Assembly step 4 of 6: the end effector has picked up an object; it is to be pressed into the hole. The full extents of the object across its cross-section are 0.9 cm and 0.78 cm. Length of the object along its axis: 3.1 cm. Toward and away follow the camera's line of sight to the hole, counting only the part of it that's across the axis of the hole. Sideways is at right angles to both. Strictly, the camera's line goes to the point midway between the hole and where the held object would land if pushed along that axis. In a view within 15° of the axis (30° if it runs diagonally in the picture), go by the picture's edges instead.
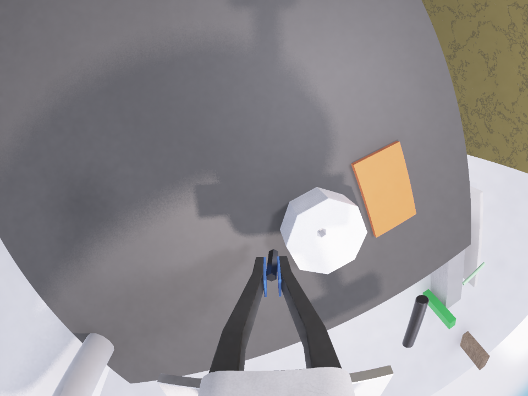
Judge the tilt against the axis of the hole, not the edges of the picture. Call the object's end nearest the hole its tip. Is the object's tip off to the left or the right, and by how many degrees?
The right, 12°
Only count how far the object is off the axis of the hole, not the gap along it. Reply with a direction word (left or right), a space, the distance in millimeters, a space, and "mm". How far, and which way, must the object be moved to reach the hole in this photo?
right 44.9 mm
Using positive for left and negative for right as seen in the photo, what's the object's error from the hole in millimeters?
+44.9 mm
